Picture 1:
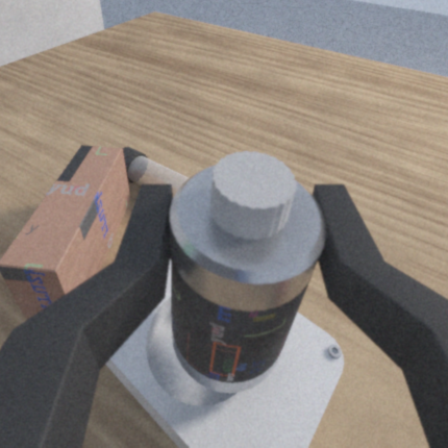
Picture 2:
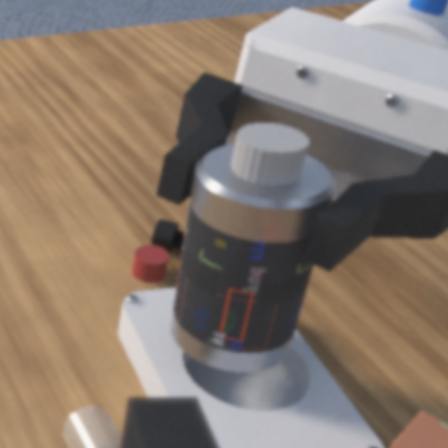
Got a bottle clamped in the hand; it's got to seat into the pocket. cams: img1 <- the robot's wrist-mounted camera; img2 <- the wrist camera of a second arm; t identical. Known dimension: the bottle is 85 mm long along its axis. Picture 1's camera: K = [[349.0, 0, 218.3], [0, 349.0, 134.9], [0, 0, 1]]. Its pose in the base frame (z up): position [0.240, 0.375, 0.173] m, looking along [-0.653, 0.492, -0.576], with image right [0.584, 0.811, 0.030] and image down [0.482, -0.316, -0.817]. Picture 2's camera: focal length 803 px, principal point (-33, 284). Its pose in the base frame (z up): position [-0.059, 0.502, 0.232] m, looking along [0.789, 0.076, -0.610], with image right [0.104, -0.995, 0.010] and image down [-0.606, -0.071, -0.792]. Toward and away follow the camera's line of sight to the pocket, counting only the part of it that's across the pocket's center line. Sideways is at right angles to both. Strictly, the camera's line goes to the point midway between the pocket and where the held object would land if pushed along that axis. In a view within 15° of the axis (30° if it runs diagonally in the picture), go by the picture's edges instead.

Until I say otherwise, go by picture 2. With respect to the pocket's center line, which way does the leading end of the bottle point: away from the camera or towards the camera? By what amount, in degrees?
Towards, 1°
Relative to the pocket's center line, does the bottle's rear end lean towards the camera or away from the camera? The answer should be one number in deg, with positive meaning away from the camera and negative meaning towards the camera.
1
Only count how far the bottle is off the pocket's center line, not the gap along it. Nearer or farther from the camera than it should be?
farther
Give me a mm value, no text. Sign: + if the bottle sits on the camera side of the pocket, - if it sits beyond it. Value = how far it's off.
-3.6
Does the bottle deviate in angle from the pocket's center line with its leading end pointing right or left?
Right
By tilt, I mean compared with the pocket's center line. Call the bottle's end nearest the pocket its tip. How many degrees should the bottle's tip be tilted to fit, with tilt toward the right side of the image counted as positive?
-2°
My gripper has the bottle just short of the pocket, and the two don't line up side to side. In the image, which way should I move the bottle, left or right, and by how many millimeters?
Right, 8.9 mm
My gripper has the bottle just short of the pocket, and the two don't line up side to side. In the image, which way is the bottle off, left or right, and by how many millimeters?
Left, 8.9 mm
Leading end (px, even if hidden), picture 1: (226, 329)
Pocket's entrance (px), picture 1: (203, 337)
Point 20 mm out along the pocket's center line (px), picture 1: (203, 313)
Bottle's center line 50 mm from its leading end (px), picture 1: (240, 255)
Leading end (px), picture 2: (228, 337)
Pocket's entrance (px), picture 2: (245, 365)
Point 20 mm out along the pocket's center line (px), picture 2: (257, 326)
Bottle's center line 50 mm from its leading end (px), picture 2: (252, 228)
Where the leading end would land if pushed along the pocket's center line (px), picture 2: (224, 353)
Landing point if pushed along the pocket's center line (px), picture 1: (225, 339)
